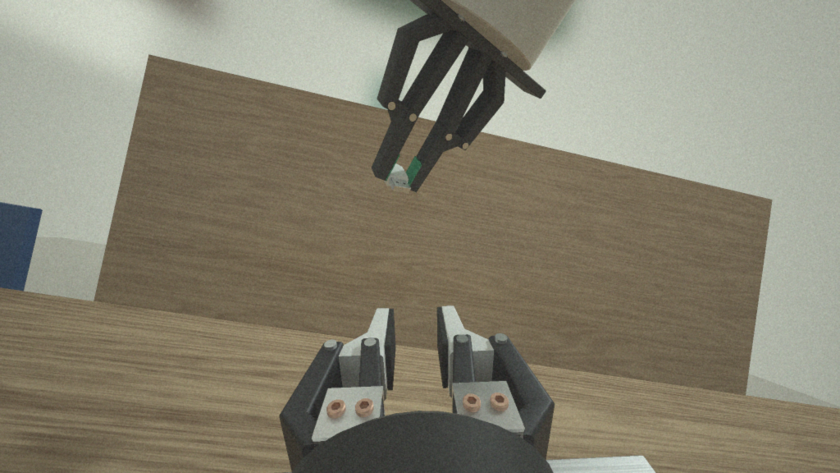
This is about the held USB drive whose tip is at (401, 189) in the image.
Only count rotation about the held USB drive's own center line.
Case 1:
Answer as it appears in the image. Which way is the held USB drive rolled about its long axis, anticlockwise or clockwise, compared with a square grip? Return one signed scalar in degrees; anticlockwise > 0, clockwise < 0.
+10
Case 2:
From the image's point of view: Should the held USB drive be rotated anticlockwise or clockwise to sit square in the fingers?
clockwise
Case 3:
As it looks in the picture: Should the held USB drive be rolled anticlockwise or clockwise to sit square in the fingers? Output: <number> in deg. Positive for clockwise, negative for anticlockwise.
+10
